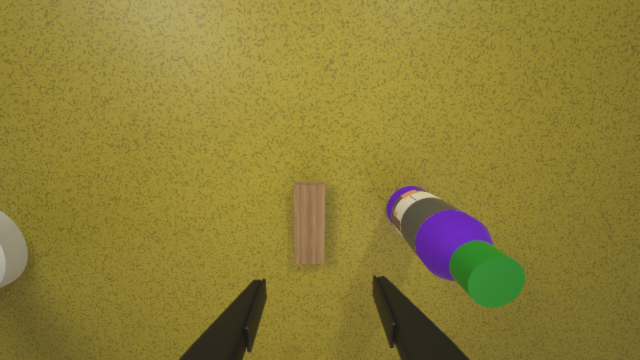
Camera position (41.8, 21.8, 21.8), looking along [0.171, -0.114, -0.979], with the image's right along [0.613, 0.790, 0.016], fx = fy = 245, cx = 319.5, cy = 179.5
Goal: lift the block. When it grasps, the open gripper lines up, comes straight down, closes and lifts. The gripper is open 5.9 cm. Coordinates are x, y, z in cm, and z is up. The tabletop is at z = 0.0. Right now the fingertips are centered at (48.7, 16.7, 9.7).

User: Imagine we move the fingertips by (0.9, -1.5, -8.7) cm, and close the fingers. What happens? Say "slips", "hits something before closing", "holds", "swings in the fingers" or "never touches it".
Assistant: holds

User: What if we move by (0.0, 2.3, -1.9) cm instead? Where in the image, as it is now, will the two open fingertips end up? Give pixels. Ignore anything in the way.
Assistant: (300, 248) and (395, 245)

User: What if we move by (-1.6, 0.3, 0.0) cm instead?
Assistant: (251, 263) and (359, 261)
